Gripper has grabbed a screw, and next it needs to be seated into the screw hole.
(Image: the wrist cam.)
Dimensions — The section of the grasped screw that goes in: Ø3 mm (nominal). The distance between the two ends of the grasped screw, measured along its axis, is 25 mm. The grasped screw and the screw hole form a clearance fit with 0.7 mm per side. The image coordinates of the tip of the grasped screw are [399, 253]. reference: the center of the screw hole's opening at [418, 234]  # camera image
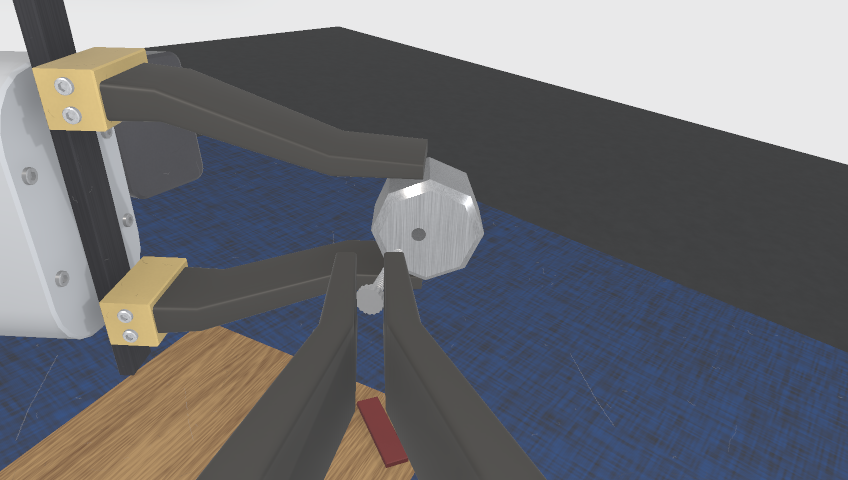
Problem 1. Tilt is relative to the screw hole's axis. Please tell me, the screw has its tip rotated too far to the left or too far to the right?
Too far to the right.

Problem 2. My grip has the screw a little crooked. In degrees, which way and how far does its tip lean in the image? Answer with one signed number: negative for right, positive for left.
-15°

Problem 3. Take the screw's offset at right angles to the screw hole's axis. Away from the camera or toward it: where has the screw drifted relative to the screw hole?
Toward it

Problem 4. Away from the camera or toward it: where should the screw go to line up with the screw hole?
Away from it

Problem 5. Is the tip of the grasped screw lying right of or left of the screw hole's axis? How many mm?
left, 5.4 mm

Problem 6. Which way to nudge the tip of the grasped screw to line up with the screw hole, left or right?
right
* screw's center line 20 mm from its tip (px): [375, 291]
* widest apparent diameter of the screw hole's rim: 15 px
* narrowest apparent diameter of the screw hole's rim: 13 px
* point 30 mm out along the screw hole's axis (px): [418, 289]
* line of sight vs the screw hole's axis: 28°
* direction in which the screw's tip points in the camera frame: [0.25, -0.44, 0.86]
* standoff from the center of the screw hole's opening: 16.0 mm
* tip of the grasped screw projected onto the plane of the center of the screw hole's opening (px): [400, 226]
